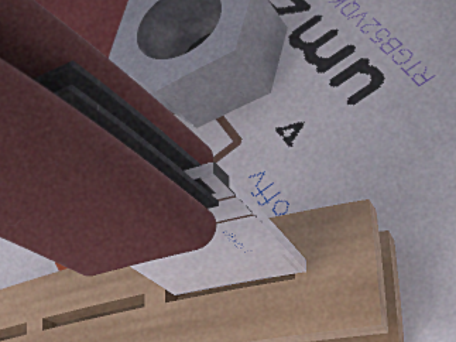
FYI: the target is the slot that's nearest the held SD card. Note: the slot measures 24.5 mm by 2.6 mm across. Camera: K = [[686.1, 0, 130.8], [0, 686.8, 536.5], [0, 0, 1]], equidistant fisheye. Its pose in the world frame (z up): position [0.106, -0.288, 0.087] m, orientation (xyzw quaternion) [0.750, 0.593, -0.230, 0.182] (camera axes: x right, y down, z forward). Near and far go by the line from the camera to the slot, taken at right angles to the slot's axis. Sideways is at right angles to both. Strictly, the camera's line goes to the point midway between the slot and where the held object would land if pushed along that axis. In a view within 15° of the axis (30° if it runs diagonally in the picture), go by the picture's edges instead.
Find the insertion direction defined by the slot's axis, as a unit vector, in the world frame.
[0.00, 0.00, -1.00]
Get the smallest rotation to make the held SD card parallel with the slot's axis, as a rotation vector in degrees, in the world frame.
[1, 2, 0]
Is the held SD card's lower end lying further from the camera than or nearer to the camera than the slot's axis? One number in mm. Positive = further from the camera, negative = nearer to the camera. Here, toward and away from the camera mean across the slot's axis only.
-2.2
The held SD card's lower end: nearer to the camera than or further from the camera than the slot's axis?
Nearer
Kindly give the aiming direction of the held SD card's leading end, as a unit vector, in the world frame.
[0.04, -0.02, -1.00]
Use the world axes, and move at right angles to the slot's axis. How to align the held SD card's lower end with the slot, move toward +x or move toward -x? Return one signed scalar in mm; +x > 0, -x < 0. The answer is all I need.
-0.7
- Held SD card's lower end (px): (238, 277)
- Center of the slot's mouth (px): (227, 283)
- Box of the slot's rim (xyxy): [165, 264, 295, 302]
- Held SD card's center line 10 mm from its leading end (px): (210, 254)
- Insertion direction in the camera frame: [0.56, 0.00, 0.83]
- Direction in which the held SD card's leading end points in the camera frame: [0.55, 0.04, 0.83]
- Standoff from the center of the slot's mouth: 1.6 mm
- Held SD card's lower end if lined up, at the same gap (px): (222, 280)
